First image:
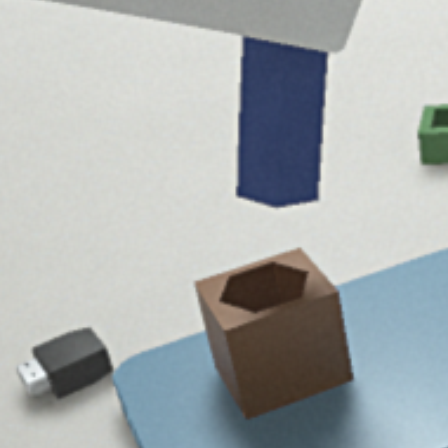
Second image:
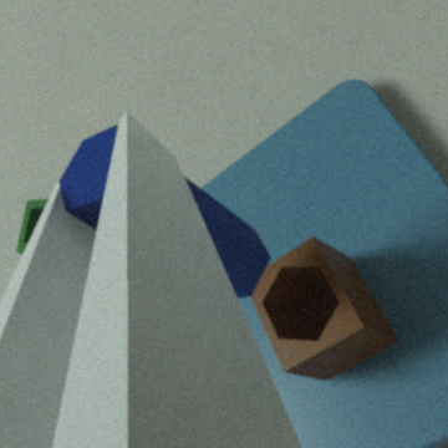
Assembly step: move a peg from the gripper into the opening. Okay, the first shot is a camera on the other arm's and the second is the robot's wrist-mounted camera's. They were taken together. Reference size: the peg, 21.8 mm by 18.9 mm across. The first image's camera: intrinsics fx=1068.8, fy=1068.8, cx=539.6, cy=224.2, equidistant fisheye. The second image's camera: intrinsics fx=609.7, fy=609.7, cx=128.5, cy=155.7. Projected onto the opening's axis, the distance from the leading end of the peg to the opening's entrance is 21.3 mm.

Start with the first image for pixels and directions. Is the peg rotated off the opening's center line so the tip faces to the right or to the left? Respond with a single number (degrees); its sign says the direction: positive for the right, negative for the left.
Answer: -11.5

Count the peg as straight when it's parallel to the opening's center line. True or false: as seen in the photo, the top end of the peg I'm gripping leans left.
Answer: False

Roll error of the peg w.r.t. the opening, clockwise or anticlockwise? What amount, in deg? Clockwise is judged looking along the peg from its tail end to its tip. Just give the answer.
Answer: Anticlockwise, 7.7 degrees

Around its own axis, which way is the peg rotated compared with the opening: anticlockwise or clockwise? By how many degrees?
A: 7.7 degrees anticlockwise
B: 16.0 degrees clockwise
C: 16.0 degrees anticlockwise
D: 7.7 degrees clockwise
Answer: A

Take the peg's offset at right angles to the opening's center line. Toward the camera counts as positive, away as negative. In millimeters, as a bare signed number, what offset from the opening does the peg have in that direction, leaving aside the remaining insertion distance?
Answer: -5.5

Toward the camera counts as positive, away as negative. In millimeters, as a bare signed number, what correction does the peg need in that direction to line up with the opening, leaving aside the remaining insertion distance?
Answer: 5.5

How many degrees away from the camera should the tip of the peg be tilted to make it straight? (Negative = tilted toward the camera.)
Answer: 1.9°

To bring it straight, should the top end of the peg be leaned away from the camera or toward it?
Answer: Lean it 1.9 degrees toward the camera.
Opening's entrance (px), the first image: (264, 286)
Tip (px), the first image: (278, 189)
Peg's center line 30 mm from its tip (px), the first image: (285, 63)
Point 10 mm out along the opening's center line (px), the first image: (256, 249)
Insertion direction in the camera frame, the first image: [0.05, 0.88, 0.48]
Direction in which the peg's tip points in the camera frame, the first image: [-0.13, 0.91, 0.39]
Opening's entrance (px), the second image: (298, 302)
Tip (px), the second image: (235, 265)
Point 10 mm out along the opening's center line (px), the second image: (281, 295)
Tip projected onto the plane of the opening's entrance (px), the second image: (275, 281)
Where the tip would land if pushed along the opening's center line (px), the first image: (293, 269)

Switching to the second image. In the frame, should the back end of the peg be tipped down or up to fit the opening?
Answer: down

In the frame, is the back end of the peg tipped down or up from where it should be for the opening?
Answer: up

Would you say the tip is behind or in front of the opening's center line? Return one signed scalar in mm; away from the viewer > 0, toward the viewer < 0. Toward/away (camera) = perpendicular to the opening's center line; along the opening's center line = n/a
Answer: 8.9
